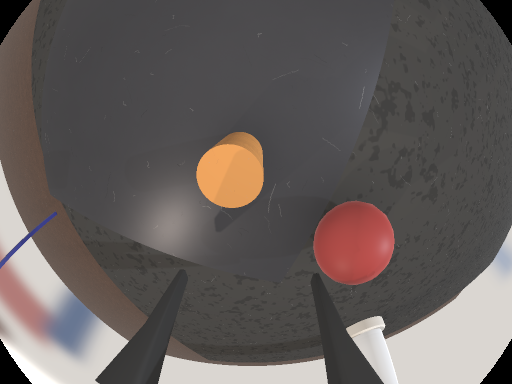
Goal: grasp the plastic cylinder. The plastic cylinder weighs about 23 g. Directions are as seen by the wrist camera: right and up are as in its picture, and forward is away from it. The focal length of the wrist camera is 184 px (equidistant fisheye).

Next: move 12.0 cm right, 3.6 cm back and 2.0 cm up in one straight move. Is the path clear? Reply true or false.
false
